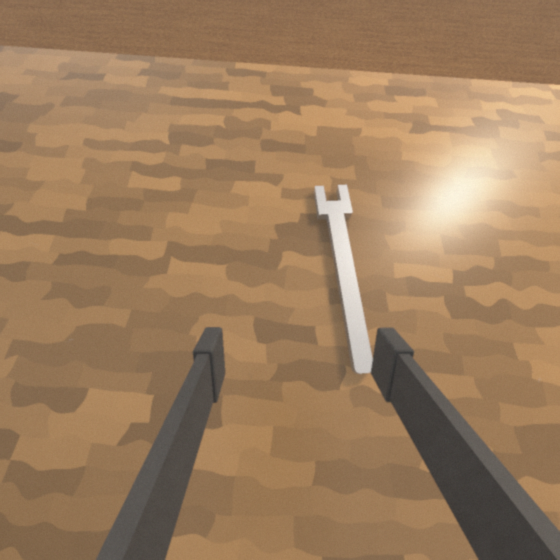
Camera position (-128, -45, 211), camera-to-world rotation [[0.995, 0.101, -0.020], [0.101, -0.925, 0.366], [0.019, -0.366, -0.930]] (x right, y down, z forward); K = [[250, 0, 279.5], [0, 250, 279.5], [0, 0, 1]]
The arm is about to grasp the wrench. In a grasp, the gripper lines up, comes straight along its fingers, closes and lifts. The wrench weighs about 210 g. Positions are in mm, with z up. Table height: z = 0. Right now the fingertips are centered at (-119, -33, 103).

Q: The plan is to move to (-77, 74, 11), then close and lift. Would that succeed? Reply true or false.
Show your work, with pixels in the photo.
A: Open fingertips: (310, 245) and (378, 245)
Their height above the table: 11 mm
Way in: clear.
The fingers overlap it by 5 mm from their tips.
Width at the pads: 14 mm
Once gripped, the pads press on it about 5° from head-on.
Weight: about 210 g
Center of mass: (342, 259)
The pads can hold that.
Answer: true

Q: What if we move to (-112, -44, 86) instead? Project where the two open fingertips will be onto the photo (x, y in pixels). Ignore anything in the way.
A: (241, 380) and (375, 379)

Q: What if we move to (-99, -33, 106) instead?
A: (272, 356) and (424, 355)
